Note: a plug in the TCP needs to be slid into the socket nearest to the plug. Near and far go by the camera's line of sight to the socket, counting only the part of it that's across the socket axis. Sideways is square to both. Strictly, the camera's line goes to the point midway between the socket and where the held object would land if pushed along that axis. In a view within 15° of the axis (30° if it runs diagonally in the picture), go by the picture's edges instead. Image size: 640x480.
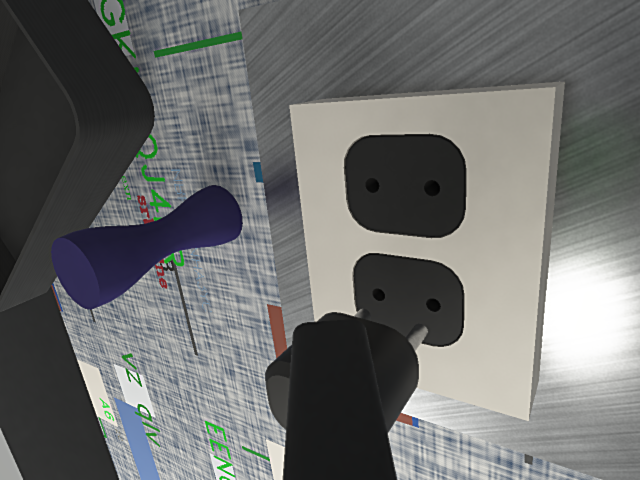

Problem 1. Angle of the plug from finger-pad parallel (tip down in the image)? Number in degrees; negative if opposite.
-2
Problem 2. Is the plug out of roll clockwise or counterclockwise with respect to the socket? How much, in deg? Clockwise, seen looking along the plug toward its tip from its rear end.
clockwise, 2°
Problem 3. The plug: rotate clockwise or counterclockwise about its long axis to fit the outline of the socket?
counterclockwise
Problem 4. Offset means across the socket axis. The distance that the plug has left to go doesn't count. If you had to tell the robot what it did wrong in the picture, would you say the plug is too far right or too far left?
I'd say it's too far right.
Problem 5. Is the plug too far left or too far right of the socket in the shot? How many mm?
Right, 1.4 mm
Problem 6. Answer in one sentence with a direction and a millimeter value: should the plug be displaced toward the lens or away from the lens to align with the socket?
It should be displaced 2.0 mm toward the lens.
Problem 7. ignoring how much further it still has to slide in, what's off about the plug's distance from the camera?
it's too far
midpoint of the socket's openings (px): x=405, y=299
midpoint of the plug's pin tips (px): x=392, y=321
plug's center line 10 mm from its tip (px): x=377, y=338
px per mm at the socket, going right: 3.1
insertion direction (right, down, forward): [0.53, -0.34, 0.78]
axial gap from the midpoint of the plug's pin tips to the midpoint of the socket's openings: 10.3 mm
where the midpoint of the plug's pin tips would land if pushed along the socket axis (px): x=405, y=306
